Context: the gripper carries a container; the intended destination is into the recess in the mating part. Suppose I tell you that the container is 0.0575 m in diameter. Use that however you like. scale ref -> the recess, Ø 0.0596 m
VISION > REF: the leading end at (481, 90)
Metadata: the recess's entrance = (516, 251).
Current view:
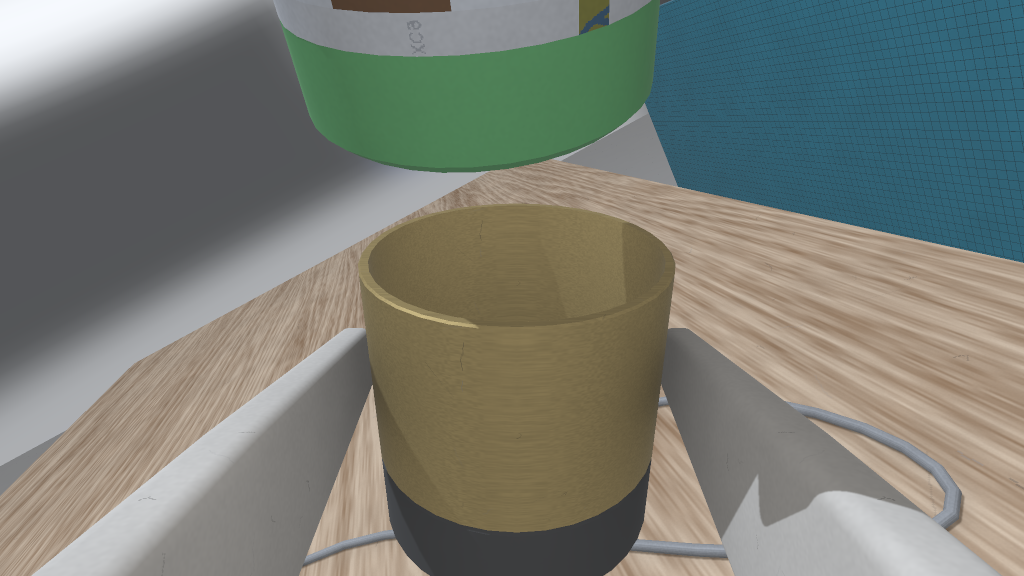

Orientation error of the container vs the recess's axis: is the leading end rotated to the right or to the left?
Right
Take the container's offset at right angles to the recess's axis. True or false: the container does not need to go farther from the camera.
False
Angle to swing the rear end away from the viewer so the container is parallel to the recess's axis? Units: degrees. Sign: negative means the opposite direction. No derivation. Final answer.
16
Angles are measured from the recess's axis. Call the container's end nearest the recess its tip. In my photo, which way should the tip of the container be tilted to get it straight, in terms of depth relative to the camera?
Toward the camera
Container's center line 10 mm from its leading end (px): (475, 31)
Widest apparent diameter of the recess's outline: 296 px
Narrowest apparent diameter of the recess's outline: 116 px
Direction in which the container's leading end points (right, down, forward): [0.06, 0.74, 0.67]
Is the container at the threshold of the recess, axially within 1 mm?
No
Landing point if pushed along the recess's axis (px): (485, 263)
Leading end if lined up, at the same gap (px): (516, 85)
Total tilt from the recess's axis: 16°
